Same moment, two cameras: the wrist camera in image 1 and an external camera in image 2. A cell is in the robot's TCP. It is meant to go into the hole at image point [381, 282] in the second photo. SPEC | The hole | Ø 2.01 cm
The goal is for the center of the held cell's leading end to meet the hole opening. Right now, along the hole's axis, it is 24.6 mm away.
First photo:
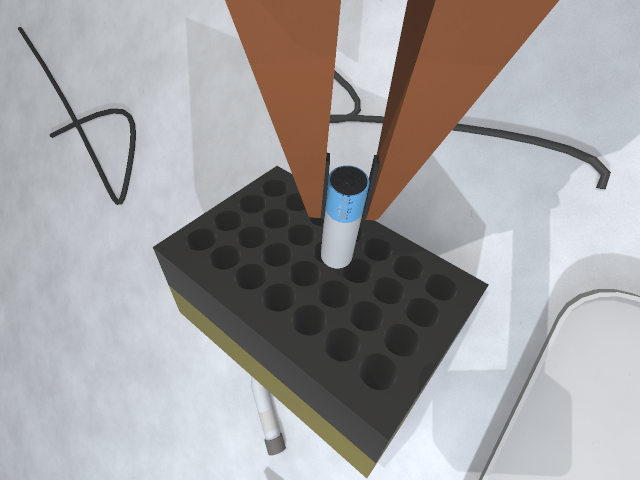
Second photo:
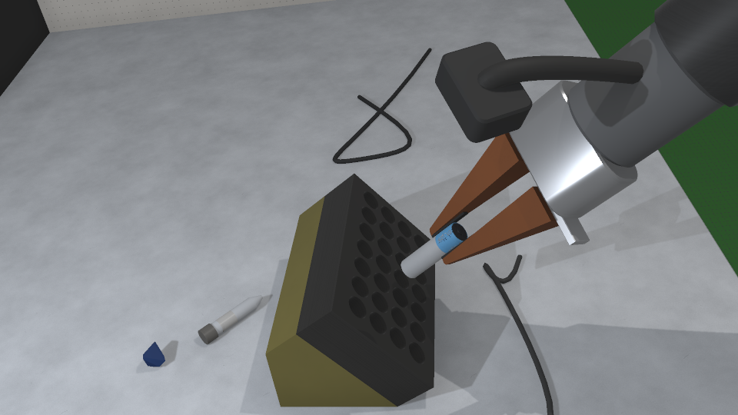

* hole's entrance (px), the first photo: (334, 293)
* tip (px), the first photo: (336, 254)
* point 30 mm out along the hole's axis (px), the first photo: (338, 262)
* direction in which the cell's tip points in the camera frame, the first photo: [-0.05, 0.53, 0.84]
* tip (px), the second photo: (408, 269)
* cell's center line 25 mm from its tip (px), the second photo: (427, 255)
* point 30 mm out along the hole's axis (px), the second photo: (407, 266)
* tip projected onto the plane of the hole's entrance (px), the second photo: (388, 282)
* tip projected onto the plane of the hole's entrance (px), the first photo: (333, 280)

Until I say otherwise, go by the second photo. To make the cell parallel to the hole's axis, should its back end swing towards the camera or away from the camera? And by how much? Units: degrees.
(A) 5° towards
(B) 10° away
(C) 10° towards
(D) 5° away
B

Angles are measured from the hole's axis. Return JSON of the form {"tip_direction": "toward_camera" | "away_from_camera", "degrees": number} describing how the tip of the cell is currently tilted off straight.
{"tip_direction": "away_from_camera", "degrees": 10}

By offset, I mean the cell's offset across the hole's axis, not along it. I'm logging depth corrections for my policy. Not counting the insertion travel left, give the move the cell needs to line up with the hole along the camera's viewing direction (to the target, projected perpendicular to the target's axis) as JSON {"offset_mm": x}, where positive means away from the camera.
{"offset_mm": -9.7}

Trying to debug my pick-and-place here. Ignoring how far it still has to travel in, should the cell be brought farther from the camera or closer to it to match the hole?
Closer
